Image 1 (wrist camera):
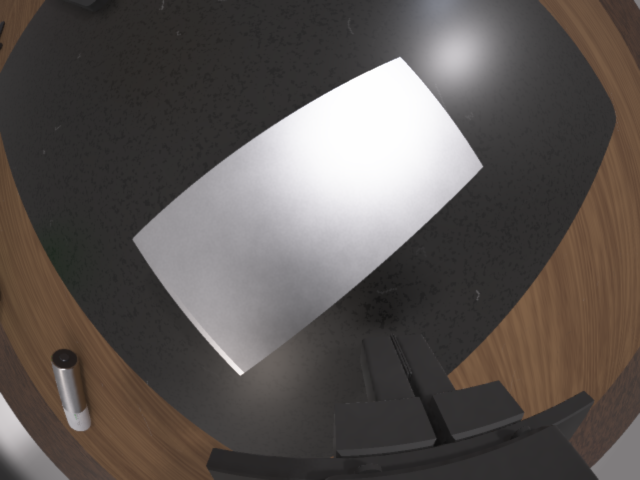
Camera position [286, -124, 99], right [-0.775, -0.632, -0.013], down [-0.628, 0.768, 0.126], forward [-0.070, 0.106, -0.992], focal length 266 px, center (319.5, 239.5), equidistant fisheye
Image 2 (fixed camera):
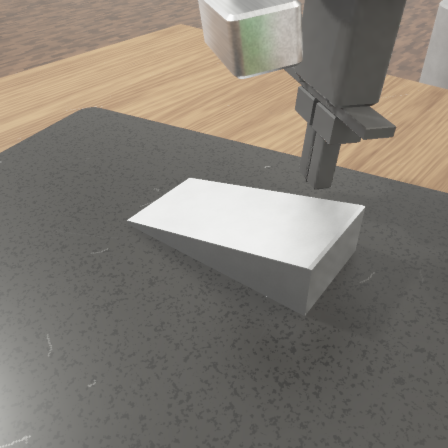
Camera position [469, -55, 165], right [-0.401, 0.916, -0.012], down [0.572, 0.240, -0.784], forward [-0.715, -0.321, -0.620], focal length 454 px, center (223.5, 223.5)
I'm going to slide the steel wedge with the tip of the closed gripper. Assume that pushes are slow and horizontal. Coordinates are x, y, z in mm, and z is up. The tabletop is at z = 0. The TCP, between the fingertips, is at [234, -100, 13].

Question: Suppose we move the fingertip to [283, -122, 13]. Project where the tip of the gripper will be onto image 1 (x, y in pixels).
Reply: [326, 216]

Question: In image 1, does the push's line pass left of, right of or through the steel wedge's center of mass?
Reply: Right of it

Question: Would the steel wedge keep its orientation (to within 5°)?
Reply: No.
